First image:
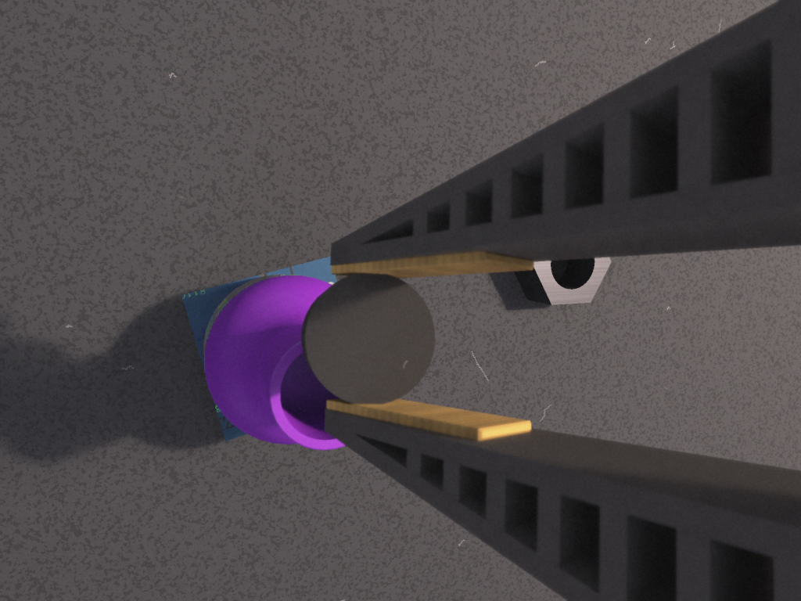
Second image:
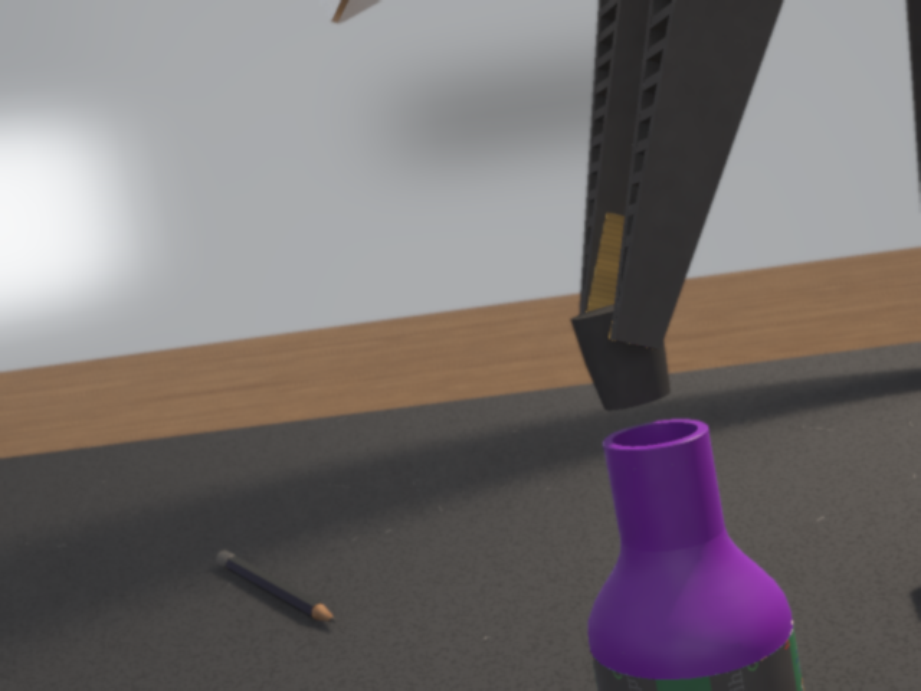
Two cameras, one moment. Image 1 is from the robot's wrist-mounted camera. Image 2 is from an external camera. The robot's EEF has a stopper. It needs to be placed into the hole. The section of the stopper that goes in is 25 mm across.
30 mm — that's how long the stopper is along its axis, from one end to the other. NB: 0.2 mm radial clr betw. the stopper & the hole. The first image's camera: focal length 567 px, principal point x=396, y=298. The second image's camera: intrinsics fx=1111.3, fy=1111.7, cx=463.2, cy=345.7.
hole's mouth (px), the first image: x=329, y=391
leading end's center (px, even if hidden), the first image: x=345, y=335
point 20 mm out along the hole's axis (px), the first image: x=348, y=409
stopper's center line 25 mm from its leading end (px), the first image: x=367, y=337
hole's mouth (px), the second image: x=654, y=433
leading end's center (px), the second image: x=637, y=400
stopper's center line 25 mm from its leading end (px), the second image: x=615, y=322
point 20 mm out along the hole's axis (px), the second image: x=643, y=367
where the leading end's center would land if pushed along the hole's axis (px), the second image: x=641, y=423
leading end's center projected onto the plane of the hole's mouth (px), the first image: x=338, y=332
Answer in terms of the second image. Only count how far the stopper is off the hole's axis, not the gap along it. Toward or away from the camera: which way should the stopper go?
Toward the camera
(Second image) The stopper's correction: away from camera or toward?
Toward the camera.
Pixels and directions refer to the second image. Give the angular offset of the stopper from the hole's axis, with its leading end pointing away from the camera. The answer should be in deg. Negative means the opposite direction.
-3
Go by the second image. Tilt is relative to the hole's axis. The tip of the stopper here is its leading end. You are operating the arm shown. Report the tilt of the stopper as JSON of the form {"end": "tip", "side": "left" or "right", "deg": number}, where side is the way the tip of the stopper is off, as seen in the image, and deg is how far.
{"end": "tip", "side": "right", "deg": 5}
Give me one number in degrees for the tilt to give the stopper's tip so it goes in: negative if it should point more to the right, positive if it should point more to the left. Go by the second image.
+5°
